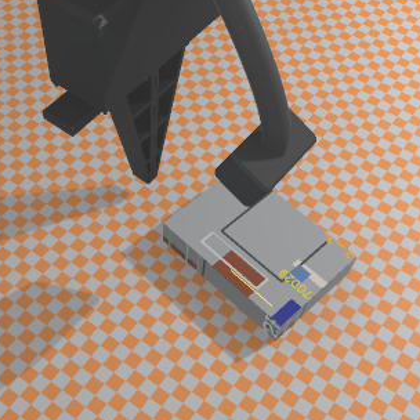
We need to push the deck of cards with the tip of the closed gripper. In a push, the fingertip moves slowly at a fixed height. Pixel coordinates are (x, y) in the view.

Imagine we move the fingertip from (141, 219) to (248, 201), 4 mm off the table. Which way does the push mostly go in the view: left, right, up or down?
right

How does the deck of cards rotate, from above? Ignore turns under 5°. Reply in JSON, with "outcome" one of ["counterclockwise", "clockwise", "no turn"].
{"outcome": "clockwise"}
